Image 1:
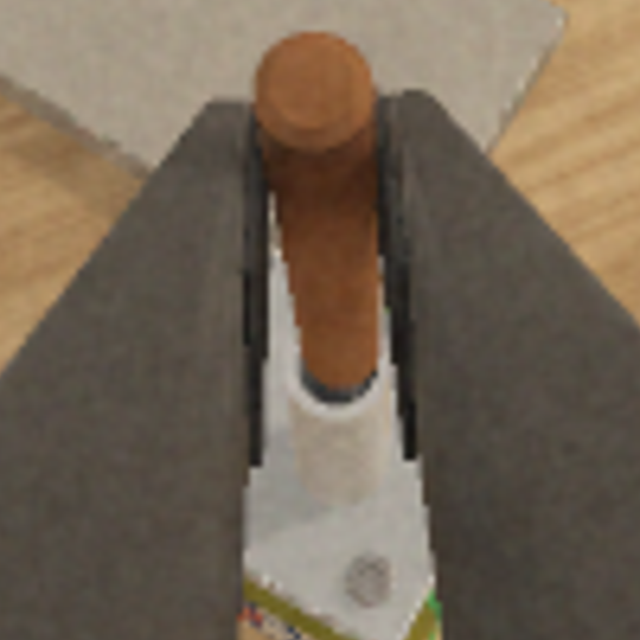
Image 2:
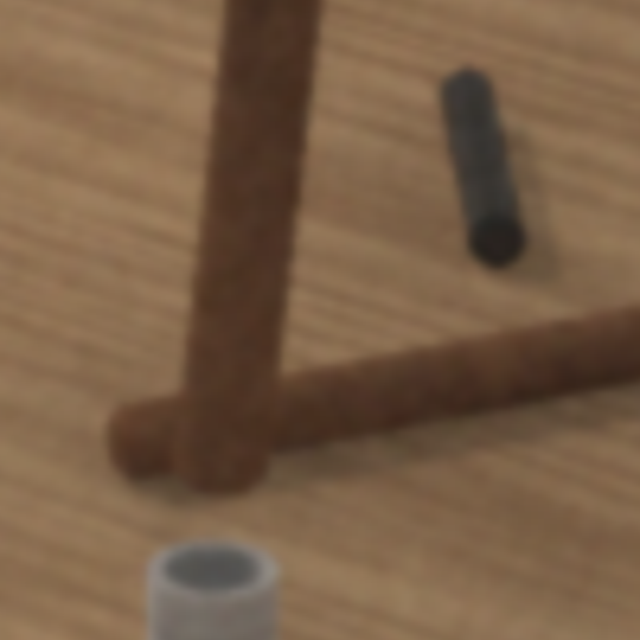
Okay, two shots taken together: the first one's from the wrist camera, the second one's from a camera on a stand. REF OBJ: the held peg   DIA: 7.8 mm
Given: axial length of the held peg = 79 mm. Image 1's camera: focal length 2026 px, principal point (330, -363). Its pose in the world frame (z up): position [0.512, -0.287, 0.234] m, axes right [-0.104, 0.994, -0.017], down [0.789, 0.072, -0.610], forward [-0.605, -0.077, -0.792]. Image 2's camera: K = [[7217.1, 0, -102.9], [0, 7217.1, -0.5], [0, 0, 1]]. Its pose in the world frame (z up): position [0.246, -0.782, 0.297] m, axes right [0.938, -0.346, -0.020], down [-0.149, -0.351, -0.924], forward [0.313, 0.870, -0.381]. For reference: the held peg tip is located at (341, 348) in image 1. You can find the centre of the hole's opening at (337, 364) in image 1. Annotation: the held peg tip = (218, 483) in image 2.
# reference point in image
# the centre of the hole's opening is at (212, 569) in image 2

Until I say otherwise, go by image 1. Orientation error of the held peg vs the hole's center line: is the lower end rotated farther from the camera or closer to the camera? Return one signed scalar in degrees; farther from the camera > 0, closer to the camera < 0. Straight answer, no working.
6.7
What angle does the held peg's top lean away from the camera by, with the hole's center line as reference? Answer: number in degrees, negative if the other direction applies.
-6.7
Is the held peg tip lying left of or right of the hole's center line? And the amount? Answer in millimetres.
right, 0.5 mm
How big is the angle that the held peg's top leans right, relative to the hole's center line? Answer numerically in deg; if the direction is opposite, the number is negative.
-0.9
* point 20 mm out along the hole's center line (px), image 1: (333, 294)
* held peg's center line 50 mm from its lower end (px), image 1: (325, 207)
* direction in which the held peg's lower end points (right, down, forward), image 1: [0.03, 0.51, 0.86]
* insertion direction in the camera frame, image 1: [0.02, 0.61, 0.79]
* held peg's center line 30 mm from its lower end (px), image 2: (258, 139)
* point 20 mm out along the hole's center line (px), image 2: (212, 346)
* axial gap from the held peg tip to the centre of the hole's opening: 7.4 mm
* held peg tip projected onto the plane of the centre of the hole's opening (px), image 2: (218, 564)
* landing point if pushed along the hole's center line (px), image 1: (342, 373)
